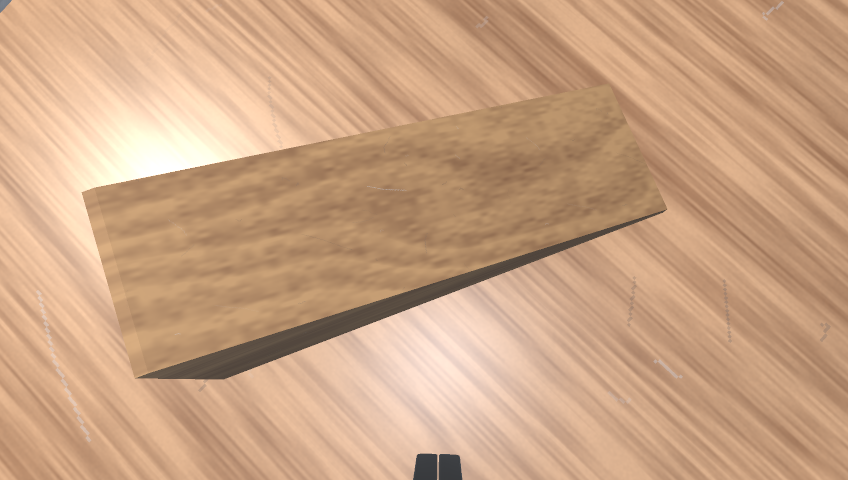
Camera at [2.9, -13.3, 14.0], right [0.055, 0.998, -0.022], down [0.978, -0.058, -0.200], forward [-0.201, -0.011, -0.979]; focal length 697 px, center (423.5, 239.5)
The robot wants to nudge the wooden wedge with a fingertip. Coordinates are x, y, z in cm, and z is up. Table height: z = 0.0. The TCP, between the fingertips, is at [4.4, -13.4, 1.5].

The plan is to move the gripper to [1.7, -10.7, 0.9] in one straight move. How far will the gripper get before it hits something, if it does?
All the way

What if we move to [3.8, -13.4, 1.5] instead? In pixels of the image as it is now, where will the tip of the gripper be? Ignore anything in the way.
[436, 435]

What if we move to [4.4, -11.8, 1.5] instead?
[532, 464]

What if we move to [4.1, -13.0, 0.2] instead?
[456, 444]
